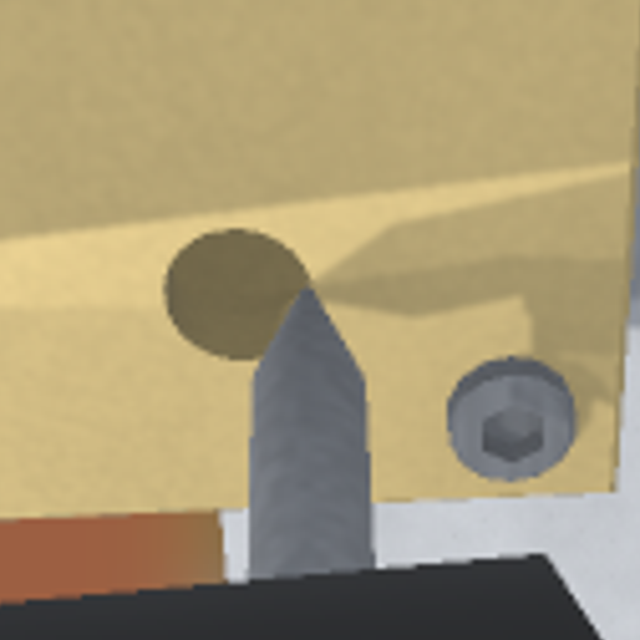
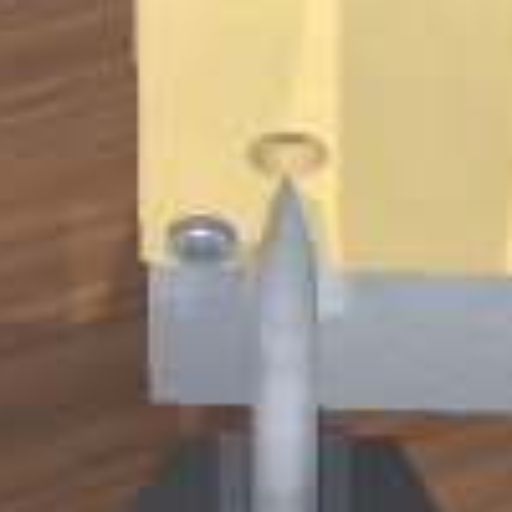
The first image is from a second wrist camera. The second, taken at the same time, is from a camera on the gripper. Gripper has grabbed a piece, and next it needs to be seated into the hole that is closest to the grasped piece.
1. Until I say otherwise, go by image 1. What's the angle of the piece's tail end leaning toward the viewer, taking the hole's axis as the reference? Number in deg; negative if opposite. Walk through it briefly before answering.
Tip at (307, 294)
10 mm back along its center line: (309, 429)
If it were straight, that would be at (309, 429)
The difference has a component of 0.0 px away from the viewer
At about 20.0 px/mm, that's 0.0 / 20.0 = 0.0 mm
Its tail end leans asin(0.0 / 10) = 0° that way
So: 0
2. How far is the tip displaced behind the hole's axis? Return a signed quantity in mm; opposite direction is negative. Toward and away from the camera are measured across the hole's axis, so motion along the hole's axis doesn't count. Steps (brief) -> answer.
Image 1: tip at (307, 294), hole at (239, 296)
Image 2: tip at (286, 179), hole at (287, 156)
Let g be the gap along the axis, d the offset away from image 1's camera, and s the offset to the right in image 1
s ≈ 3.0 mm
In image 1 it looks -0.3 mm out along the axis: 0.54 g + 0.84 d - 0.03 s = -0.3
In image 2 it looks 1.9 mm out along the axis: 0.81 g - 0.09 d + 0.58 s = 1.9
Solving: g = 0.2 mm, d = -0.4 mm
So: -0.4
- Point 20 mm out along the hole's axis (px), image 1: (230, 591)
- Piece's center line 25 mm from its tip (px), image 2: (284, 451)
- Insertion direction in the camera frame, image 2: [0.00, -0.75, 0.66]
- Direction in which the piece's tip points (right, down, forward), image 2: [0.00, -0.75, 0.66]
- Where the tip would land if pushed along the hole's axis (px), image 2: (286, 177)
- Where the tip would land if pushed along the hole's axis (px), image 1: (307, 292)
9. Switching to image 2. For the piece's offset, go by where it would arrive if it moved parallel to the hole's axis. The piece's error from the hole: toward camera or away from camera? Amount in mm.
Away from camera, 3.1 mm.
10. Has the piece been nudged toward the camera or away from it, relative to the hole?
Away from it
